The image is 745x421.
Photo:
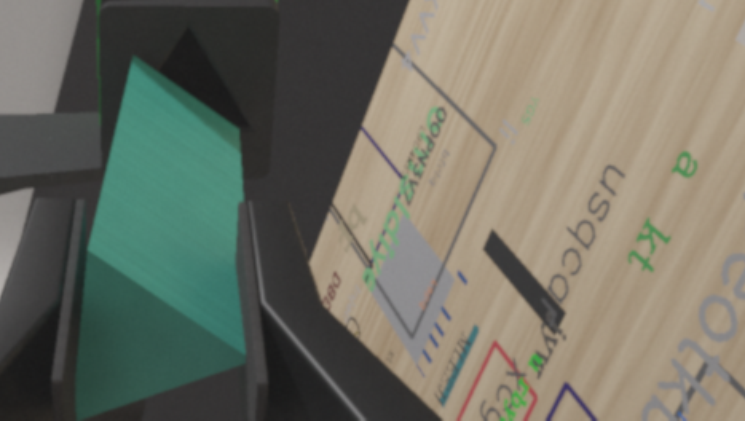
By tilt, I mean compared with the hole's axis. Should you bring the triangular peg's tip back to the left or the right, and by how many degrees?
The left, 2.3°

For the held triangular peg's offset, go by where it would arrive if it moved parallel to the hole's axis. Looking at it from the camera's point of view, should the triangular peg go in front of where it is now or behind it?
front

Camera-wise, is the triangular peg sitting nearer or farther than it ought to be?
farther

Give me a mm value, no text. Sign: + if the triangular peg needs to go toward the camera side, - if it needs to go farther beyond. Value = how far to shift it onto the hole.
3.1

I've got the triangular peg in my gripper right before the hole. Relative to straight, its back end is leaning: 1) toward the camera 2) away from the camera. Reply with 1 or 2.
1

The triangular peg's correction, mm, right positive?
4.7 mm

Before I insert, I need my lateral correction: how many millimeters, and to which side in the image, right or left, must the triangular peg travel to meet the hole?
4.7 mm, right

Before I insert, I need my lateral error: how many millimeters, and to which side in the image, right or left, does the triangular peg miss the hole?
4.7 mm, left

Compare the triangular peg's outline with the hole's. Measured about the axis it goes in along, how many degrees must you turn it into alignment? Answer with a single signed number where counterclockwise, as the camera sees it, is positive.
-24.6 degrees
